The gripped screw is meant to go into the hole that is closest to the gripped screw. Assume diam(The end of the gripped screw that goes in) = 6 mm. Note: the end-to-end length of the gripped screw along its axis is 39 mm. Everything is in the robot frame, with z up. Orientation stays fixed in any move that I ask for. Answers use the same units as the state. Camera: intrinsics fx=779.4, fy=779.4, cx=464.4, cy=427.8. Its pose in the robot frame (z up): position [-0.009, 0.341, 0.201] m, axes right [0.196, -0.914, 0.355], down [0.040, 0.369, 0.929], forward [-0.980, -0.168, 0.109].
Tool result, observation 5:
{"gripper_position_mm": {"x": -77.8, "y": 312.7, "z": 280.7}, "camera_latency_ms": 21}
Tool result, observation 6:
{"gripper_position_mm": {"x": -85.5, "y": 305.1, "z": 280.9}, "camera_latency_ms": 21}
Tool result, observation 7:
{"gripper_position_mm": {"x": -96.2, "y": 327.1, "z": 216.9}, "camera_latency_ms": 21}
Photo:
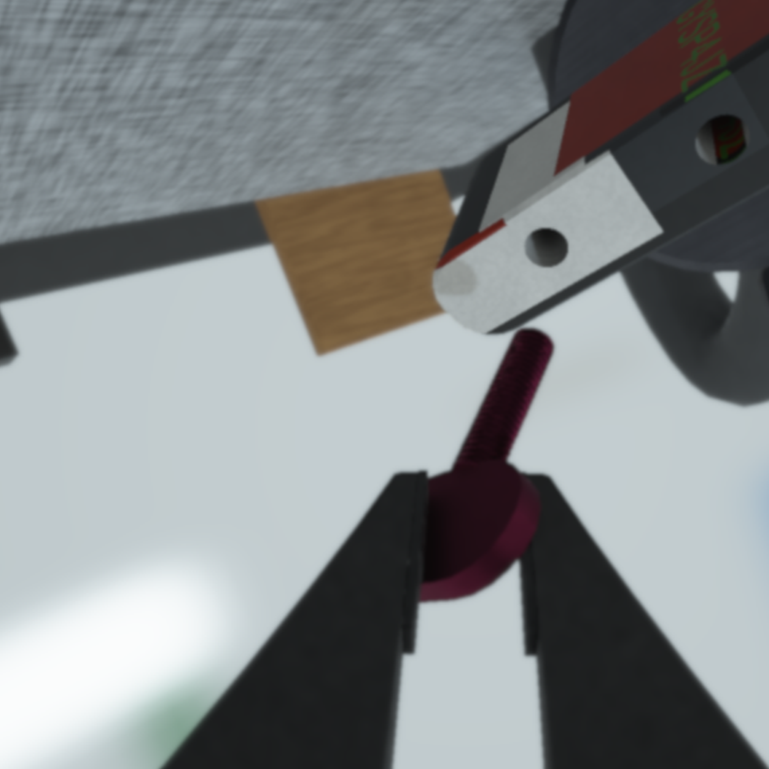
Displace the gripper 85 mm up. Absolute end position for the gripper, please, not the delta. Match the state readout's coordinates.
{"x": -96.2, "y": 327.1, "z": 301.9}
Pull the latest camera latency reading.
21 ms
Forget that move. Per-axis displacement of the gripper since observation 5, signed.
{"x": -18.4, "y": 14.4, "z": -63.8}
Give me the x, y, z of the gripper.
{"x": -96.2, "y": 327.1, "z": 216.9}
